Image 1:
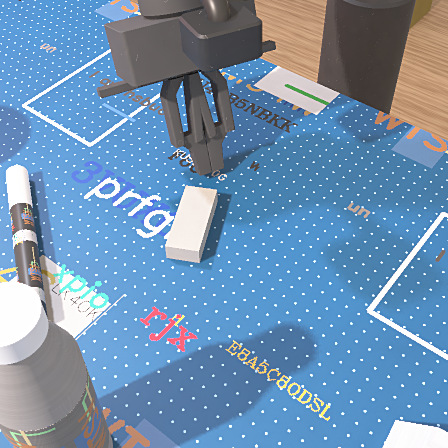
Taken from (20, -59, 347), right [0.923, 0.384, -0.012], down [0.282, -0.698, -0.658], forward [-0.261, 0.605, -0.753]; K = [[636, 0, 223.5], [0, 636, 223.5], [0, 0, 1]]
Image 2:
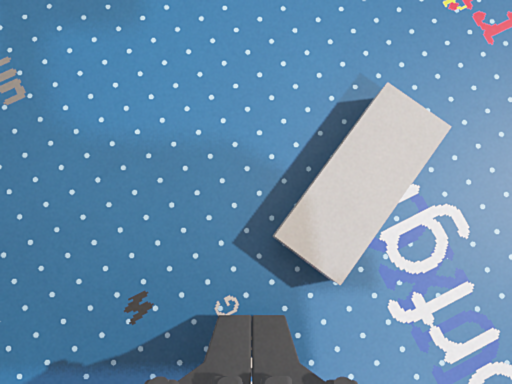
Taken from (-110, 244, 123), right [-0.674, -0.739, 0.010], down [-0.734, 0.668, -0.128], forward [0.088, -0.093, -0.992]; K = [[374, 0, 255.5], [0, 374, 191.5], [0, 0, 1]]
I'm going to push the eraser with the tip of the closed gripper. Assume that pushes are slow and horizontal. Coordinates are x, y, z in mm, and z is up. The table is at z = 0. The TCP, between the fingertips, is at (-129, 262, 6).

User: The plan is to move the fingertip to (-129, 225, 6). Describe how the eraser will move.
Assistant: It slides, and turns counterclockwise by about 15° (seen from above).

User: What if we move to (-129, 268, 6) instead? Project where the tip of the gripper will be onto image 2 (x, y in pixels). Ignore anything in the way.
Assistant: (237, 343)

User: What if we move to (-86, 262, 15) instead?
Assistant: (149, 221)

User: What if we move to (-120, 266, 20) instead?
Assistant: (216, 325)
